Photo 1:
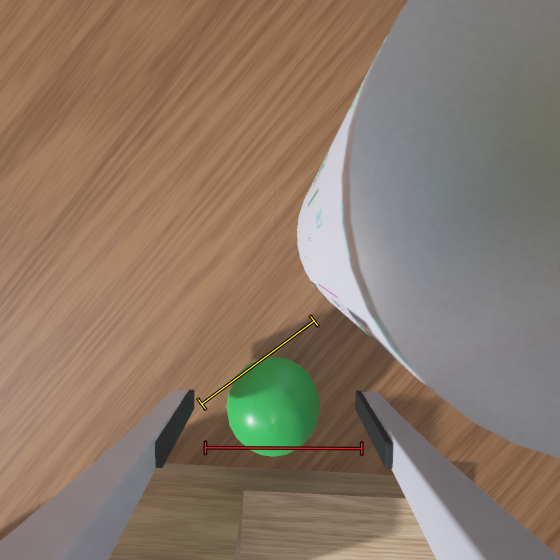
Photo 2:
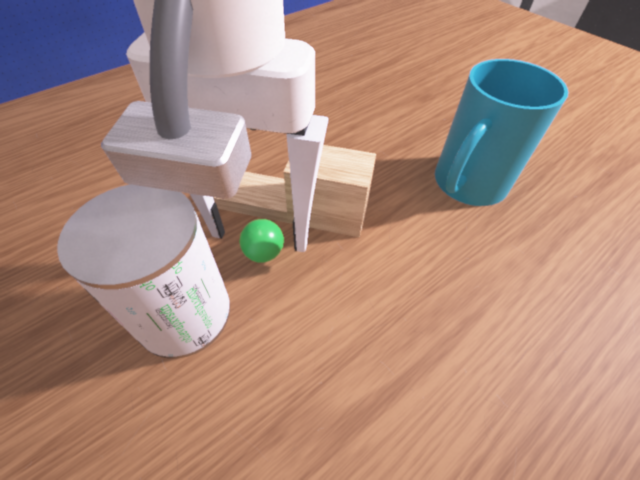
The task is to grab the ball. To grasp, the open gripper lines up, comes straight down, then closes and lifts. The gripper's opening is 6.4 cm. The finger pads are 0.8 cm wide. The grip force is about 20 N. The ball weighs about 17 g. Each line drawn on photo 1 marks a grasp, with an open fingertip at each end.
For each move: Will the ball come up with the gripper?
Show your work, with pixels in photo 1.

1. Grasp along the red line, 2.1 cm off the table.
Open fingertips: (205, 447) and (361, 448)
Way in: clear.
The fingers overlap it by 1.1 cm from their tips.
They only catch its edge, so the first finger pushes it aside.
Answer: No.
